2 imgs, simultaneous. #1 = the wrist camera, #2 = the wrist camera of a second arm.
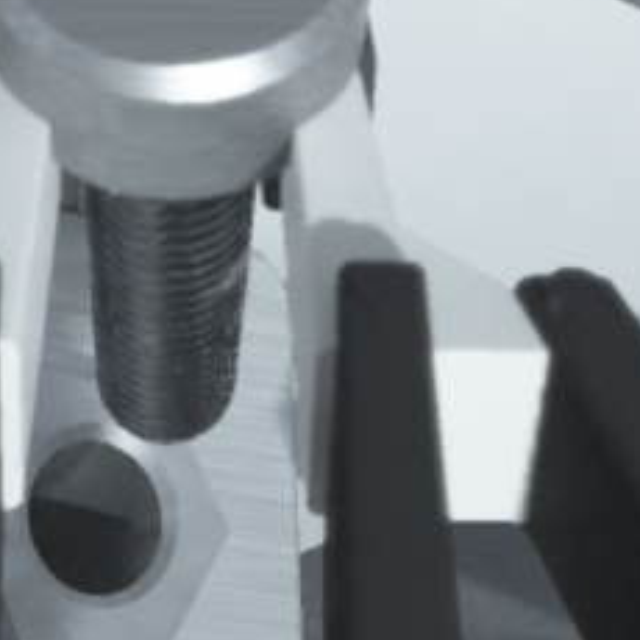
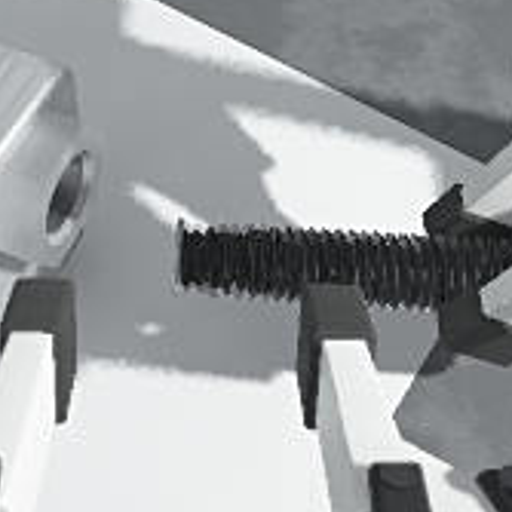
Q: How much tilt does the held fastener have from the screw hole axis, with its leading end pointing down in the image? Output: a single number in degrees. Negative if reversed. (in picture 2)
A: 17
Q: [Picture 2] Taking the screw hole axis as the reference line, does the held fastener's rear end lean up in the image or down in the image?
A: Up
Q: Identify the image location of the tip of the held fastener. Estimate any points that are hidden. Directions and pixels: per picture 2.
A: [175, 256]
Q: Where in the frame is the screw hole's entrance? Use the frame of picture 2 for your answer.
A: [70, 197]
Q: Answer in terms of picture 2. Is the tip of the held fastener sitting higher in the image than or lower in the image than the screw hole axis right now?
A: Lower
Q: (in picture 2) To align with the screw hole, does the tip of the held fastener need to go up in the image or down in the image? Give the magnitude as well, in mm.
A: 4.4 mm up
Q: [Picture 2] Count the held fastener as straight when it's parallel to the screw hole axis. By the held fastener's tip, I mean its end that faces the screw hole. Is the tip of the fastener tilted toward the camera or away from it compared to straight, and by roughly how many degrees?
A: Toward the camera, 12°
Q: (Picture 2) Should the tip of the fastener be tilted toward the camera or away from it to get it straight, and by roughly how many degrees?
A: Away from the camera, 12°
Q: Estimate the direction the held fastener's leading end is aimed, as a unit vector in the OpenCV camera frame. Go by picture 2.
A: [-1.00, -0.06, 0.01]
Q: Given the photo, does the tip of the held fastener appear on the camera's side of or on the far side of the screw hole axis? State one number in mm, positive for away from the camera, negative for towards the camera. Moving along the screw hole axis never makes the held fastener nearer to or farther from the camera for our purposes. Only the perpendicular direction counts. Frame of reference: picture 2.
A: 8.3
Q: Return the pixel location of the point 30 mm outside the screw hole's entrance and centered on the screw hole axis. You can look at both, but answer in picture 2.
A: [180, 238]
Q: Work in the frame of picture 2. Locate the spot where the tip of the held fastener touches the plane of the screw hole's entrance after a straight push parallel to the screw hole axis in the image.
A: [73, 218]
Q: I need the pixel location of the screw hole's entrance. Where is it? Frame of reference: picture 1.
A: [99, 511]
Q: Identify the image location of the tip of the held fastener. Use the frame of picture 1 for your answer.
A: [166, 374]
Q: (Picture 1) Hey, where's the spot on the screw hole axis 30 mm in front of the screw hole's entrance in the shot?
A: [173, 442]
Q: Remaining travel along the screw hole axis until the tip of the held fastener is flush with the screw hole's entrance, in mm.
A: 28.5 mm
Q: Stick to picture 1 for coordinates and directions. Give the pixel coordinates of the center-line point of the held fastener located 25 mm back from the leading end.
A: [168, 291]
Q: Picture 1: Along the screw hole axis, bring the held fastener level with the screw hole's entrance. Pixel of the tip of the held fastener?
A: [99, 443]
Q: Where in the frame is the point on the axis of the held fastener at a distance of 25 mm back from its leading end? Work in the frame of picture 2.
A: [275, 263]
